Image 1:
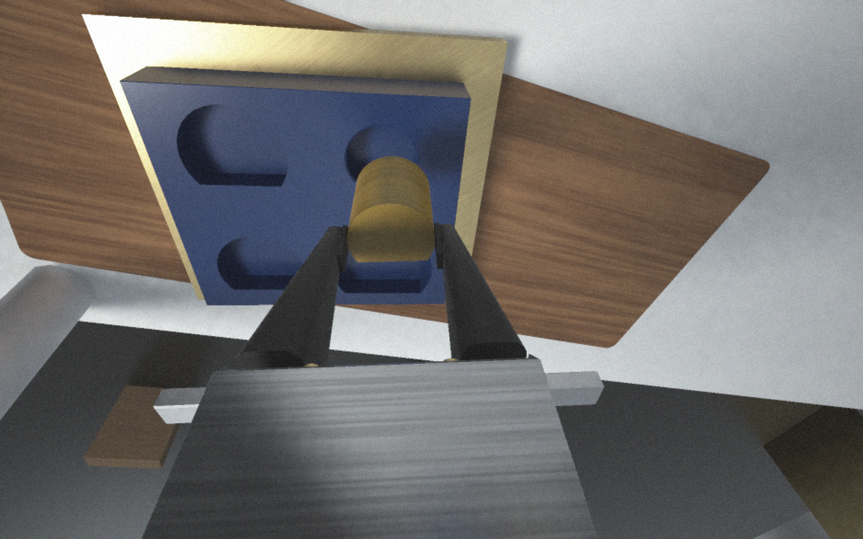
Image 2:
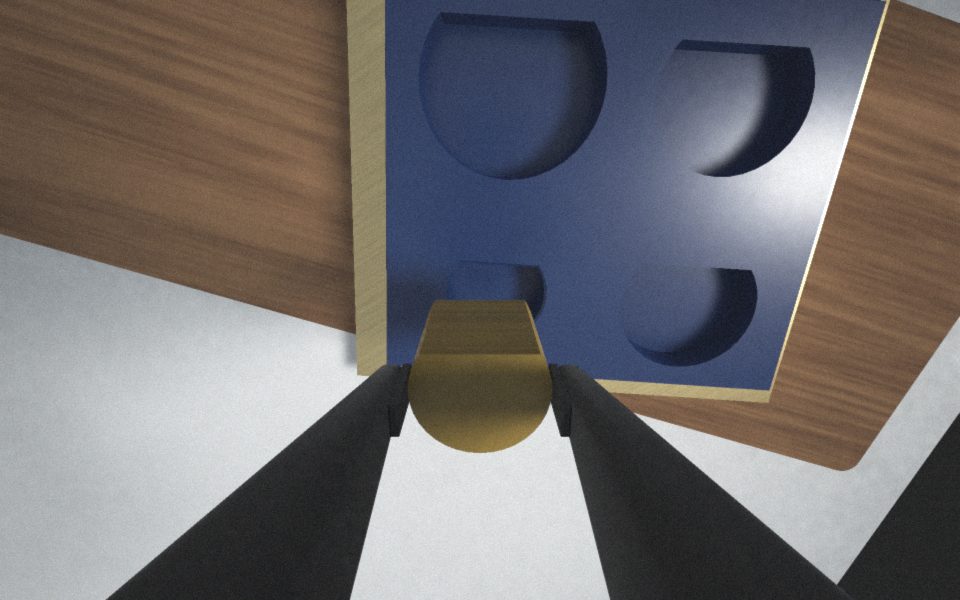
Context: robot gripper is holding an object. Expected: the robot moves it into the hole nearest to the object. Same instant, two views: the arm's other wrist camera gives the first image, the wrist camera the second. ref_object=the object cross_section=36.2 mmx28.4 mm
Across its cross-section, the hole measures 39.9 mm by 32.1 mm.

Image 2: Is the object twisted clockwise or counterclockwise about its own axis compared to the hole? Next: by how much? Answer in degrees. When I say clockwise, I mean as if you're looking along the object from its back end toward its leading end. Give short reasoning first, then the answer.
Across its leading end, its midline runs from (427, 328) to (532, 328)
Matched to the hole, that would run from (427, 325) to (532, 331)
So it's rolled about 4° counterclockwise
Answer: Counterclockwise, 4°
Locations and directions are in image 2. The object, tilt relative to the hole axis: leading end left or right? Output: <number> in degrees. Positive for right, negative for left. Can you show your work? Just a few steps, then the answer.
Leading end at (479, 328)
30 mm back along its center line: (479, 369)
If it were straight, that would be at (477, 369)
The difference has a component of 2.7 px right
At about 3.61 px/mm, that's 2.7 / 3.61 = 0.7 mm
Its back end leans asin(0.7 / 30) = 1° that way, so its leading end points left
Answer: -1
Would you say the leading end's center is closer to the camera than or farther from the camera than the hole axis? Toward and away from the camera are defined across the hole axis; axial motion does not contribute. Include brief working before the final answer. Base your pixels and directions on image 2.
Image 2: leading end at (479, 328), hole at (496, 293)
Image 1: leading end at (393, 191), hole at (382, 162)
Let g be the gap along the axis, d the offset away from image 2's camera, and s the offset to the right in image 2
s ≈ -5.9 mm
In image 2 it looks 11.8 mm out along the axis: 0.3 g + 0.95 d + 0.05 s = 11.8
In image 1 it looks 13.5 mm out along the axis: 0.42 g - 0.91 d + 0.08 s = 13.5
Solving: g = 36.1 mm, d = 1.3 mm
Answer: Farther
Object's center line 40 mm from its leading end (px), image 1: (391, 238)
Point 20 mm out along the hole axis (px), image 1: (381, 178)
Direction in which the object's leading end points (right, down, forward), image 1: [-0.06, -0.64, 0.77]
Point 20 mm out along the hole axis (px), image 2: (496, 309)
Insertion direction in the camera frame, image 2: [0.02, -0.32, 0.95]
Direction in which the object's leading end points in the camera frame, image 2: [0.00, -0.31, 0.95]
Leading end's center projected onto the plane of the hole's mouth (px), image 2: (482, 296)
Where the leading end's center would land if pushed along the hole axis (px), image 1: (392, 159)
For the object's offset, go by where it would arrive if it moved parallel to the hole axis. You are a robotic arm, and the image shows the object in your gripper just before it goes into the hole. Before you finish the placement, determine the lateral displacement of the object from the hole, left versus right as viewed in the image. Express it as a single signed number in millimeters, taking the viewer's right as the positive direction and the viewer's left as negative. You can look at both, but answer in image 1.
+5.8 mm
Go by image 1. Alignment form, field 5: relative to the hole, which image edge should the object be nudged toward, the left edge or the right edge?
Left edge
